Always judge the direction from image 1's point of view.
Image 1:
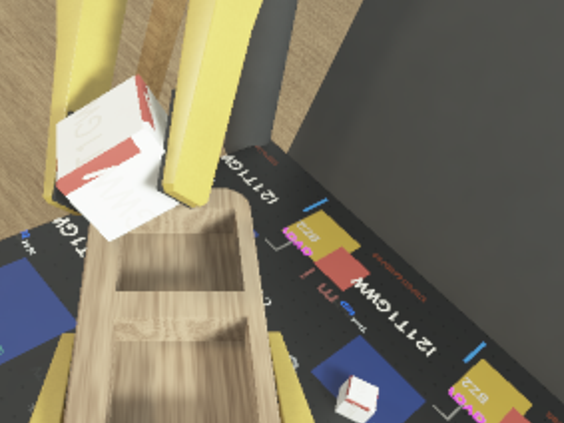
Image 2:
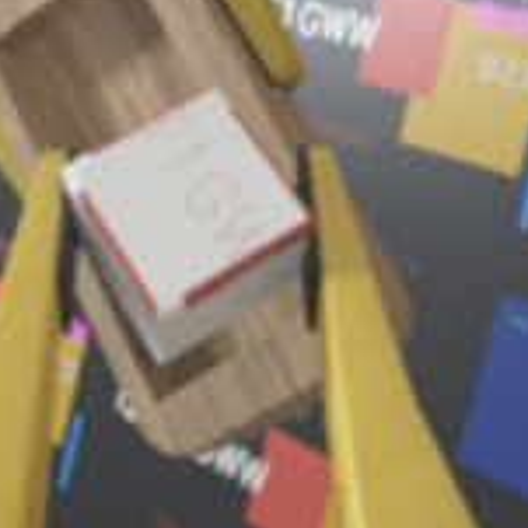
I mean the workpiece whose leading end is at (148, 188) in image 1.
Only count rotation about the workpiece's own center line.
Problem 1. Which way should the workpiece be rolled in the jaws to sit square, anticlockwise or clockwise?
clockwise

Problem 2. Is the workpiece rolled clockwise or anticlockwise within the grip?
anticlockwise

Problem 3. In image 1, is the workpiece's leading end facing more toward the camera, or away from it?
away
